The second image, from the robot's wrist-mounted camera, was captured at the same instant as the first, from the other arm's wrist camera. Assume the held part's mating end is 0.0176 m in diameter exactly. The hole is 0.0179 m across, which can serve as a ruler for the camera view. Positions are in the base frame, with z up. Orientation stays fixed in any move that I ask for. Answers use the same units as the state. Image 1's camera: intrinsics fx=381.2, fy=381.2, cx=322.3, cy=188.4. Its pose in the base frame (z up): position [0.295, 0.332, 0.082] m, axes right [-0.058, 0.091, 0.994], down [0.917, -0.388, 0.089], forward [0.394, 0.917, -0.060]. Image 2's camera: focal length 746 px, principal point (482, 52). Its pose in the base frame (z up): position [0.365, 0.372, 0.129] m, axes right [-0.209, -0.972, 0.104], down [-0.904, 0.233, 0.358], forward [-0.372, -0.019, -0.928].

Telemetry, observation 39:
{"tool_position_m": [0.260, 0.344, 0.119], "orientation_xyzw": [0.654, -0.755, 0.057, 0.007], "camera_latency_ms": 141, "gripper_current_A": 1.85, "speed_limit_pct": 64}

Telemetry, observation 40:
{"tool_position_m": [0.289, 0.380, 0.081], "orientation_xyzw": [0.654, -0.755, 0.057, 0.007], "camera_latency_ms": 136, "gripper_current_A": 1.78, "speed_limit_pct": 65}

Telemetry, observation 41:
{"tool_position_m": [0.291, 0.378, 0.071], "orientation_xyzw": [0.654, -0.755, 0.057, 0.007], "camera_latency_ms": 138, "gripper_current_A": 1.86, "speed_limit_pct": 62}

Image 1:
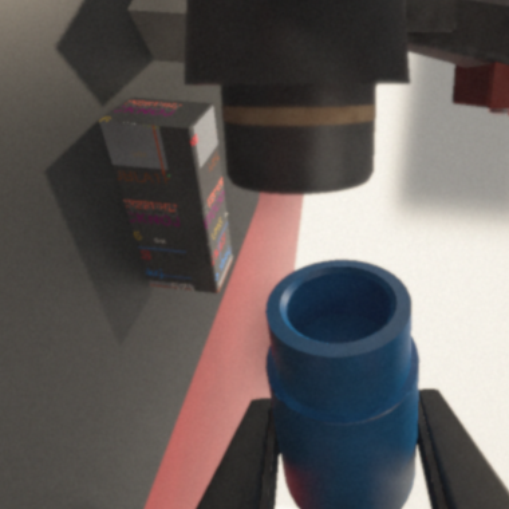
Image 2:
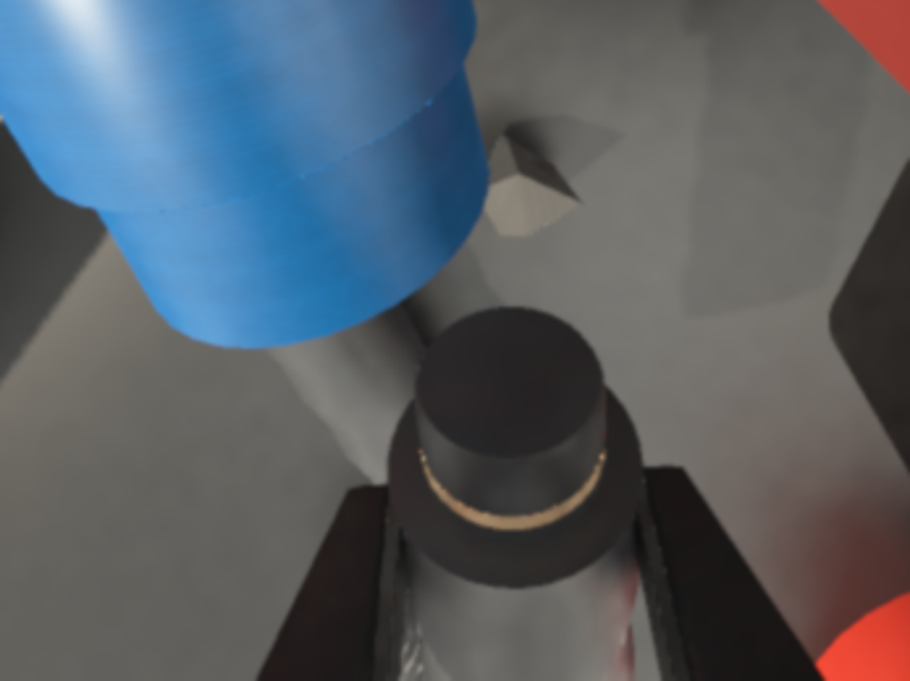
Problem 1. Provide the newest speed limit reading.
62%
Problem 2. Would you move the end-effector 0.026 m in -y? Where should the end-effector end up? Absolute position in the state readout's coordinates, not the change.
[0.291, 0.352, 0.071]
